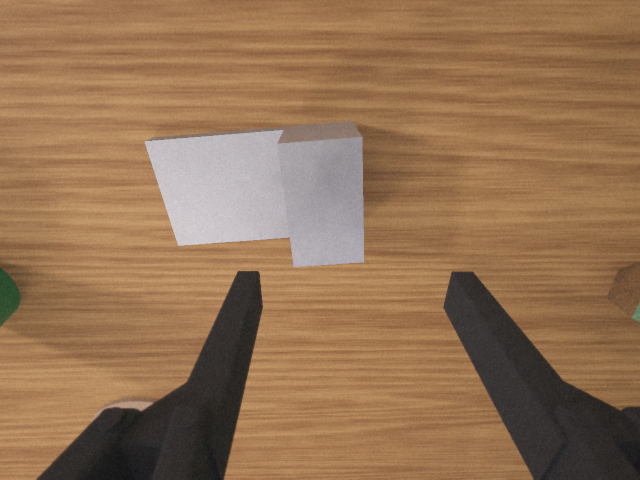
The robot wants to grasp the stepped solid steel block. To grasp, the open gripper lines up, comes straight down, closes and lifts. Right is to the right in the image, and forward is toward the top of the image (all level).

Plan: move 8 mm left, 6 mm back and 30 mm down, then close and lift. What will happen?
The fingers miss it, and close on air.
